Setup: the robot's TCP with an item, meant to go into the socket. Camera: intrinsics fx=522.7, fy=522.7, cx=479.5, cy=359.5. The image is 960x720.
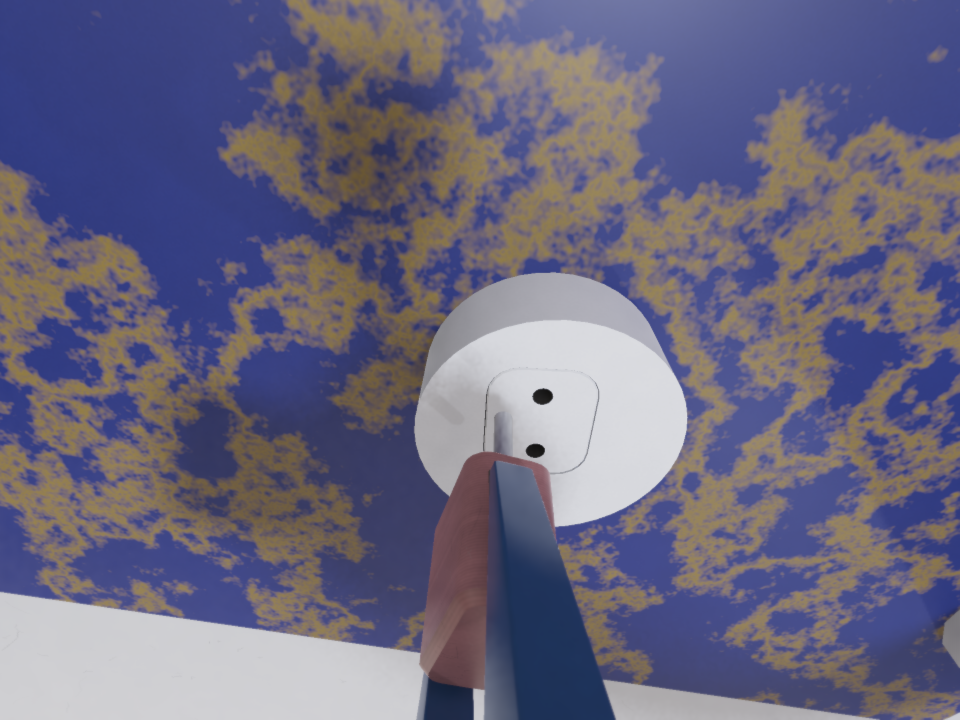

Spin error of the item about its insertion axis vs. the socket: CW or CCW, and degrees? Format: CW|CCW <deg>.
CW 14.9
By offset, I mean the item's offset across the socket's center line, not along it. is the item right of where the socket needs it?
no
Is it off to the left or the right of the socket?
left
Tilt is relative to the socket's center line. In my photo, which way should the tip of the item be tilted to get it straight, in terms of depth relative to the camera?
Away from the camera
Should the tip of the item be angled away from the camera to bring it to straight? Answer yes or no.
yes
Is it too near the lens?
Yes
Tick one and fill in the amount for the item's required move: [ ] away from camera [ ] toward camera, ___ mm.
Away from camera, 3.3 mm
